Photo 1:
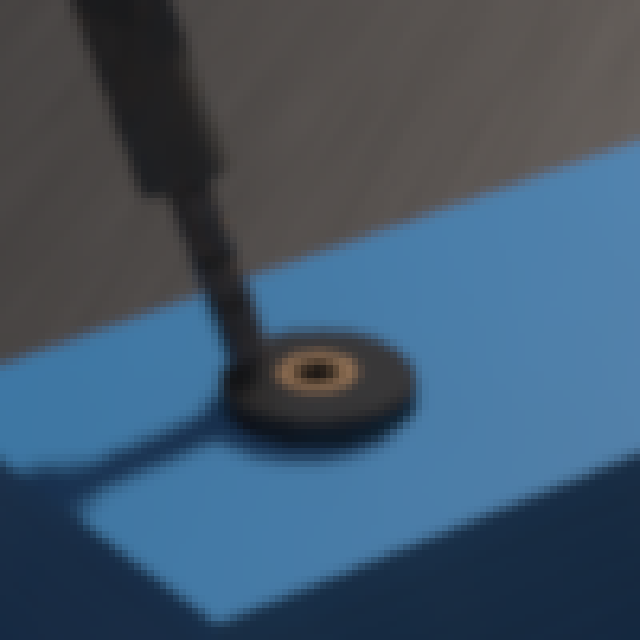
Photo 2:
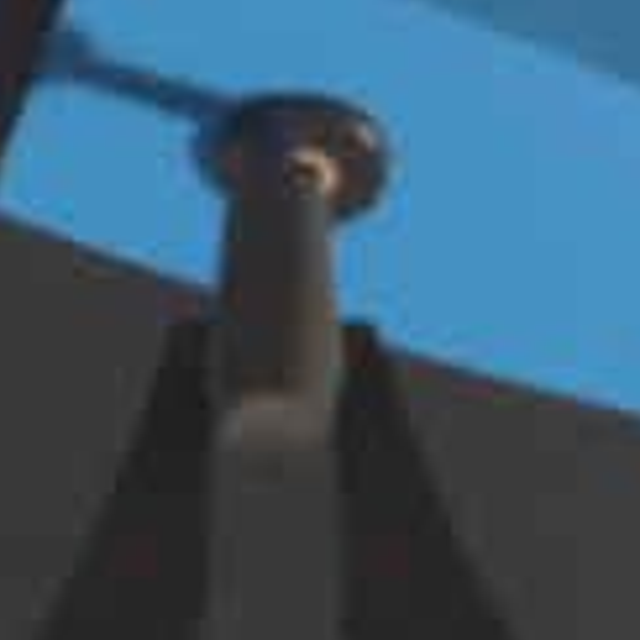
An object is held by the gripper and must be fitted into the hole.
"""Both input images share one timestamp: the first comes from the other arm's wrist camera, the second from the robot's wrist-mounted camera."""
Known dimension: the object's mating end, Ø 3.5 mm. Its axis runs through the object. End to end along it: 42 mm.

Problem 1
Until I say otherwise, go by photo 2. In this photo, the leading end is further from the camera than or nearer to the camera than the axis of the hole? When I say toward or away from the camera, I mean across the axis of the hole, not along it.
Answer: Nearer
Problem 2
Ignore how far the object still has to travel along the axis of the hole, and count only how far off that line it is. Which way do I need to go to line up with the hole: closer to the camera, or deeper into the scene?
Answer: Deeper into the scene.
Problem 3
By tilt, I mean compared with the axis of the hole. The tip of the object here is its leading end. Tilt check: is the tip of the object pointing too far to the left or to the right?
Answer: left
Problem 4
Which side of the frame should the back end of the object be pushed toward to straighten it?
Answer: Left
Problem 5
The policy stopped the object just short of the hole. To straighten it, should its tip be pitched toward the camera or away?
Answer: Its tip should be pitched toward the camera.
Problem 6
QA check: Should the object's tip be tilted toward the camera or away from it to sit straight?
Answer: The tip should be tilted 23° toward the camera.
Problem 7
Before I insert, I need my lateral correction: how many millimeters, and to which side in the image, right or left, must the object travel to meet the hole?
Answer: 2 mm, right
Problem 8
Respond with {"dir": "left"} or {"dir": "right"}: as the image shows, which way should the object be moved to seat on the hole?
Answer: {"dir": "right"}
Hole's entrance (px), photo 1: (317, 372)
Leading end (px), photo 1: (252, 363)
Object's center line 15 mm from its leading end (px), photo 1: (181, 168)
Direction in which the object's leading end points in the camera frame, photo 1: [0.34, 0.94, -0.04]
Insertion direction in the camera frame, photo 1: [0.08, 0.96, 0.27]
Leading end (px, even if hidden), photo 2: (276, 141)
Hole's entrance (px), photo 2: (301, 175)
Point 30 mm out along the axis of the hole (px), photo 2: (274, 488)
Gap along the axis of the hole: 1 mm
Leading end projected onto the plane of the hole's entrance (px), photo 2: (277, 136)
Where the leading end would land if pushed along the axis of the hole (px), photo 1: (252, 370)
